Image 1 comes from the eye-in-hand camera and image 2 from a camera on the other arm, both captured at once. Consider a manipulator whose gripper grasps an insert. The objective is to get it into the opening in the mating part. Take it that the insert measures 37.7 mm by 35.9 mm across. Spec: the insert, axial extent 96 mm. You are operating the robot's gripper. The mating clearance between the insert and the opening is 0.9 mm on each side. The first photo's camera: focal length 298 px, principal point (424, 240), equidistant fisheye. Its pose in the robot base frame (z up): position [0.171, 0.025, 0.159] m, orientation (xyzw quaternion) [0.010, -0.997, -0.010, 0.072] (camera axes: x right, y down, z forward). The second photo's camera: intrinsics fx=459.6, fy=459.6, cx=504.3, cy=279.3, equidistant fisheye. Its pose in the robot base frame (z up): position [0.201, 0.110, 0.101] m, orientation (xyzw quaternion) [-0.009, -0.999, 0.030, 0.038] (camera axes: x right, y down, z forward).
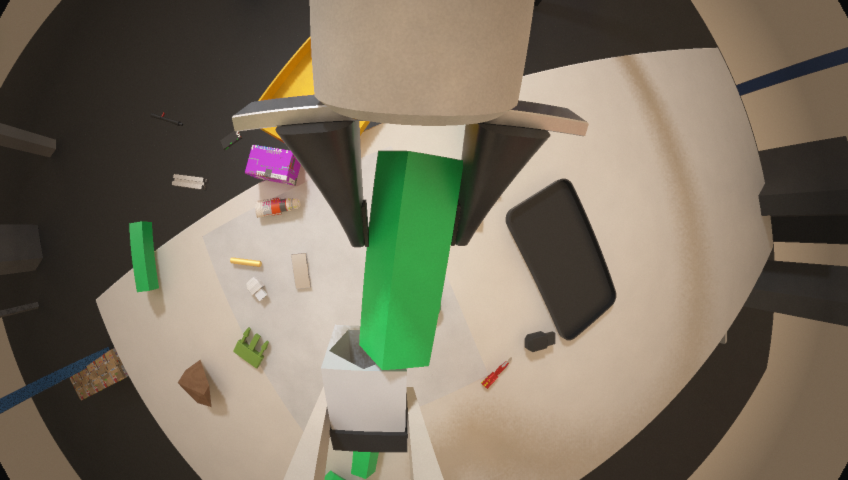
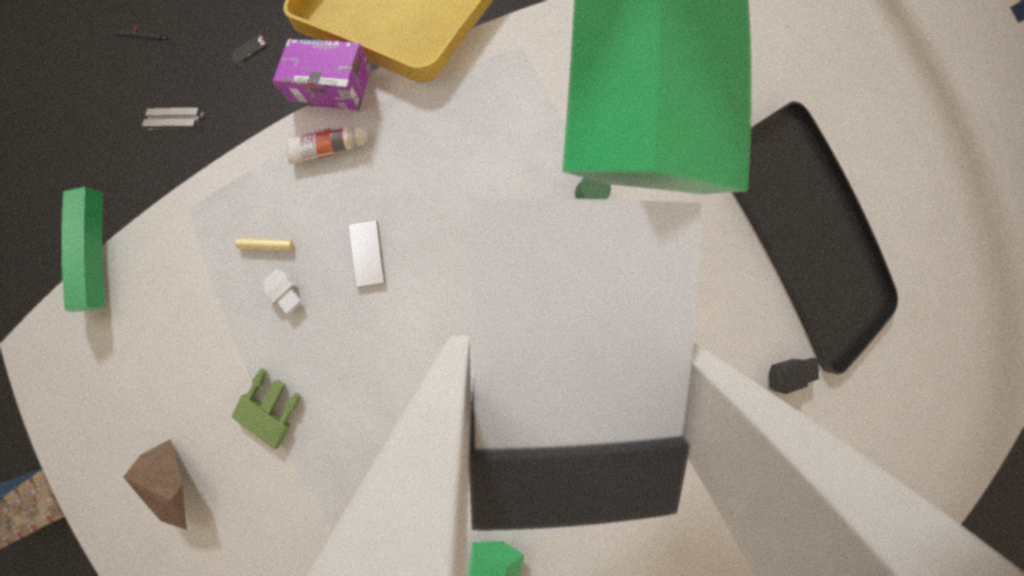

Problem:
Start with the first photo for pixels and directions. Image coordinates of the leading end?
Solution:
(397, 349)

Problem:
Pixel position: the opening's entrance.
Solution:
(366, 346)

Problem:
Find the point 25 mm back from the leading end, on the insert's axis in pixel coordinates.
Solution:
(402, 307)

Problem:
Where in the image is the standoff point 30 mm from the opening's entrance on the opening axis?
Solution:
(364, 296)

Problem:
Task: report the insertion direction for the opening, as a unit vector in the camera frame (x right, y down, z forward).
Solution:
[-0.05, 0.97, 0.23]

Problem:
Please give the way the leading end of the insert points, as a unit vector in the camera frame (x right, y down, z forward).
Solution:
[-0.14, 0.97, 0.21]

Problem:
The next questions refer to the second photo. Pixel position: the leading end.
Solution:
(654, 182)

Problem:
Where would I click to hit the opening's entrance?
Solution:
(569, 201)

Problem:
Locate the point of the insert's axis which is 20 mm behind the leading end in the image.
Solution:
(660, 91)

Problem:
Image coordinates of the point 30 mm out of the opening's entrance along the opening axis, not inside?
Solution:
(568, 70)

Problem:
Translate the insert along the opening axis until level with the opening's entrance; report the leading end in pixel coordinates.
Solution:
(654, 202)

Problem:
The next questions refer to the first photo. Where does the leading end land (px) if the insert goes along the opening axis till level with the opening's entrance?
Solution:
(397, 356)

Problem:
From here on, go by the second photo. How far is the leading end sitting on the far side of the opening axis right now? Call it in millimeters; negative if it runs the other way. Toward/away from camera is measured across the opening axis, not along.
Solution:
-4

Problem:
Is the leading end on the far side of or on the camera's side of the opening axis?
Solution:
camera's side

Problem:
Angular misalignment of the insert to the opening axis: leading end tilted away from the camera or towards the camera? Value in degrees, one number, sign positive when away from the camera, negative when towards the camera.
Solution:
-2

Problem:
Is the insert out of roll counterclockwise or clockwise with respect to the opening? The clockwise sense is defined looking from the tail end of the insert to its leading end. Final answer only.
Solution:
clockwise

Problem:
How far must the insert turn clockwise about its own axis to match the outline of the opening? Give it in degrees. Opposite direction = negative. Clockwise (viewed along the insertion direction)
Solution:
-22

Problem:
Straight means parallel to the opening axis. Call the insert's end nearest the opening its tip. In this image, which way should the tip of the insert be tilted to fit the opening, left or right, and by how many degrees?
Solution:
Right, 5 degrees

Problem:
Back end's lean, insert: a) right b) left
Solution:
a
